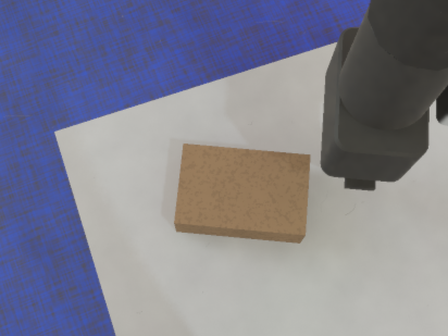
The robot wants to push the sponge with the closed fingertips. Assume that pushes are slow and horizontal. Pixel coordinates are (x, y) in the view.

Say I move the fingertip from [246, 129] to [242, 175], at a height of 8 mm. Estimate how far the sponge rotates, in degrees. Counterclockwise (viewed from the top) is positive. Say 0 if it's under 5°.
0
